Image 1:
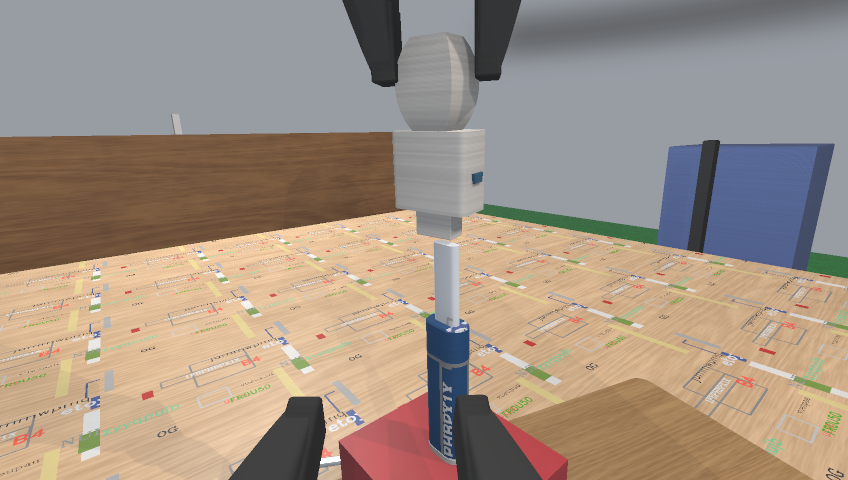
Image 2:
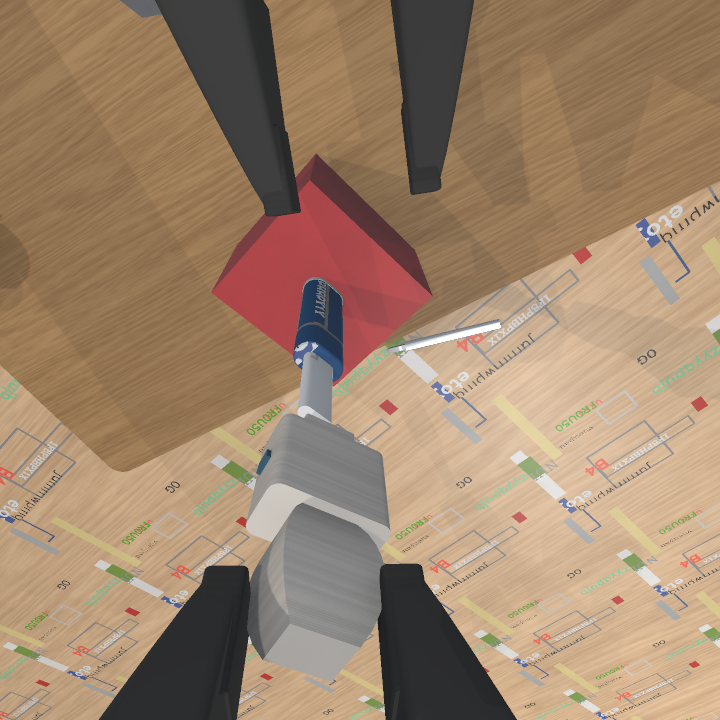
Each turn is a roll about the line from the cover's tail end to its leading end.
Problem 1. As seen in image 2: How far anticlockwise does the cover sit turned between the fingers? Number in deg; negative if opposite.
-27
